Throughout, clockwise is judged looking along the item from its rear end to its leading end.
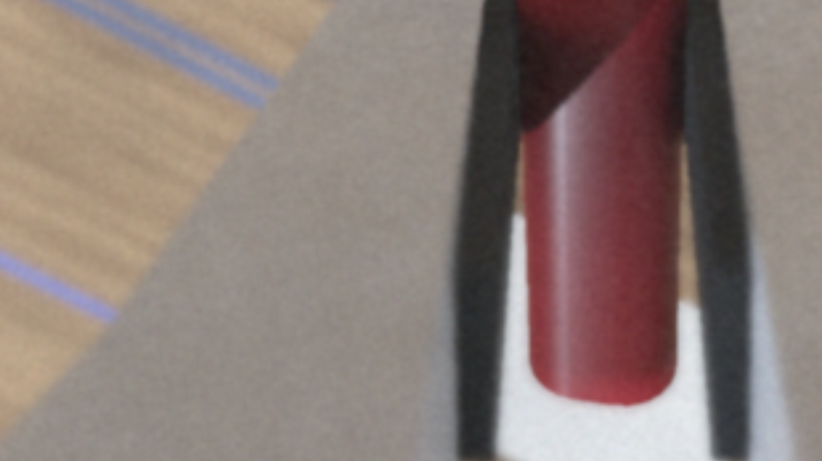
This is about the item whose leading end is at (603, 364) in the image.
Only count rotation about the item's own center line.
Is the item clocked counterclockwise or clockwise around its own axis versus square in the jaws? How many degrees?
clockwise, 12°
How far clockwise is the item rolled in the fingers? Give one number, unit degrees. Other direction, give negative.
12
